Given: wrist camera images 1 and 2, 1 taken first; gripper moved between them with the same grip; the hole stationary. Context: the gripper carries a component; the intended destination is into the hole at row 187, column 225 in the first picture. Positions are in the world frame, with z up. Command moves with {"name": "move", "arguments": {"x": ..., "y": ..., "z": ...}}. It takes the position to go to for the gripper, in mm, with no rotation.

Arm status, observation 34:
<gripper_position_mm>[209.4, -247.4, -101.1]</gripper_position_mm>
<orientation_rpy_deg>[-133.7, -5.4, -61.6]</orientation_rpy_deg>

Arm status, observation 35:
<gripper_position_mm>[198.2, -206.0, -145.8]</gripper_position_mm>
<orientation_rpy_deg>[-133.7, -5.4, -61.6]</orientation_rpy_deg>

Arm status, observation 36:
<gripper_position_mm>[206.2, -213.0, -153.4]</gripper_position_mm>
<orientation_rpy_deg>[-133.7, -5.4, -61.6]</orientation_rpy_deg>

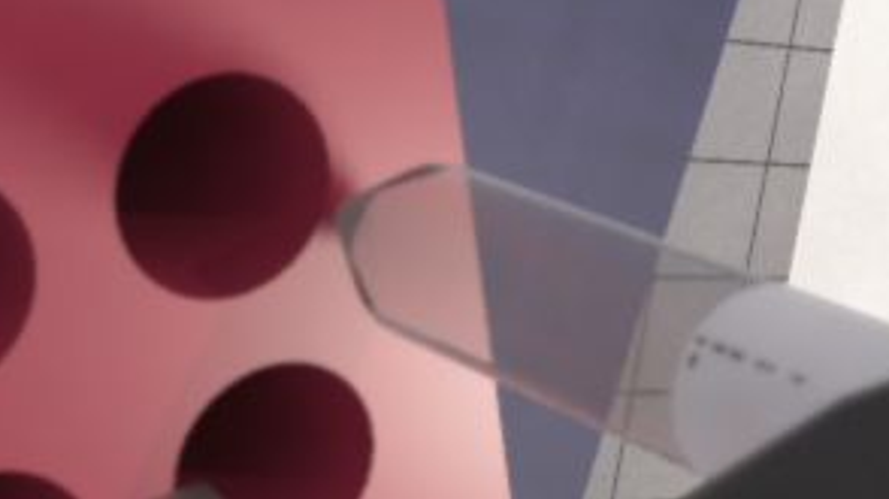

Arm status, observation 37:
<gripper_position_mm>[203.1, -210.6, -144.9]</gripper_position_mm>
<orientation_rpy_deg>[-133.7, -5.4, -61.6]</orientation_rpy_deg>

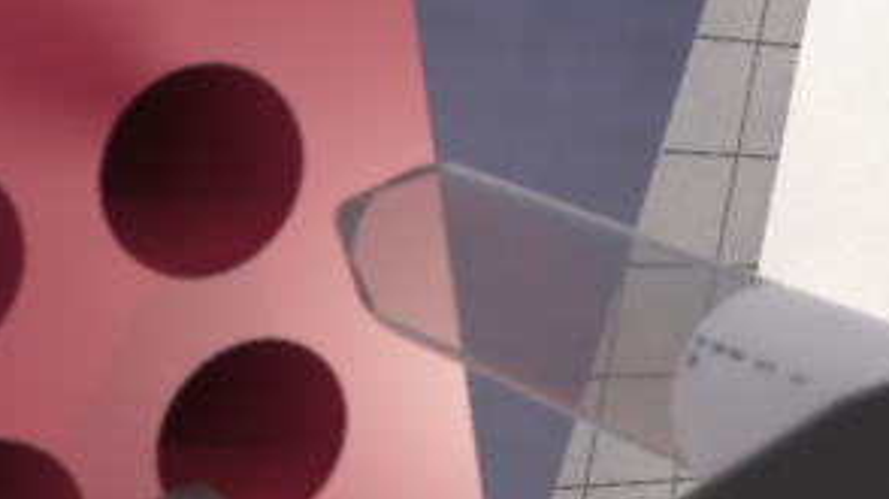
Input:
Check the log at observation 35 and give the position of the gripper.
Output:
[198.2, -206.0, -145.8]
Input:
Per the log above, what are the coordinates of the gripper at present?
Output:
[203.1, -210.6, -144.9]
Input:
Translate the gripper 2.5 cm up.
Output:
{"name": "move", "arguments": {"x": 203.1, "y": -210.6, "z": -119.9}}
